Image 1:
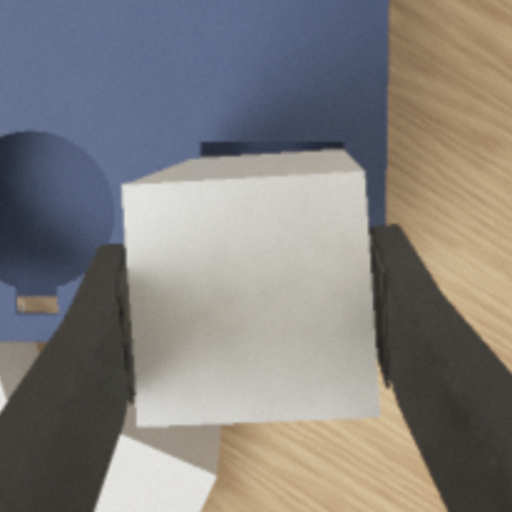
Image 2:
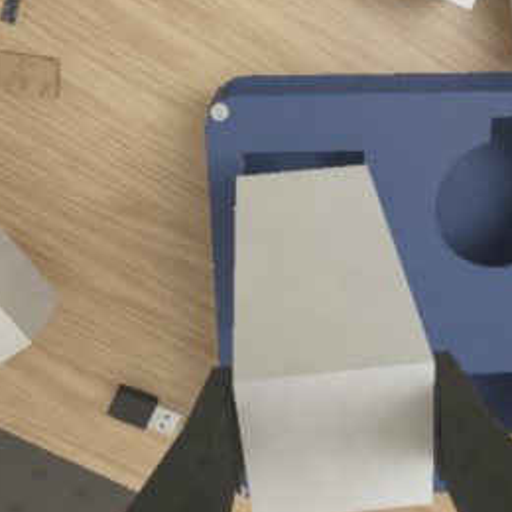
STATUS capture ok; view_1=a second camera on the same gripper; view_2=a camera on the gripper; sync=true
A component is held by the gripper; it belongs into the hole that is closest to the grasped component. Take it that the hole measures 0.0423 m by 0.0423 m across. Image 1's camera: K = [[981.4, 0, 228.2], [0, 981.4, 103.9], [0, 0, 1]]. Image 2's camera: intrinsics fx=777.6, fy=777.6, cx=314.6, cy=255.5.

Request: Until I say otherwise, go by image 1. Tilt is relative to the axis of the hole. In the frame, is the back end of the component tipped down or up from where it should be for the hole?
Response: up
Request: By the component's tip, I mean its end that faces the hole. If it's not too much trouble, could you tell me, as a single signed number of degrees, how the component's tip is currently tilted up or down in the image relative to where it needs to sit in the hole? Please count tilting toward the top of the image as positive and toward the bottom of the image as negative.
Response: -8°
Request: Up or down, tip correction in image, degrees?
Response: Up 8°
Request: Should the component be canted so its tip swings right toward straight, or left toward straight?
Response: Left
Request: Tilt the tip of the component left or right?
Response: Left
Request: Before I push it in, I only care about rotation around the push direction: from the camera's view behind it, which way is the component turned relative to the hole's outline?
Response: Counterclockwise
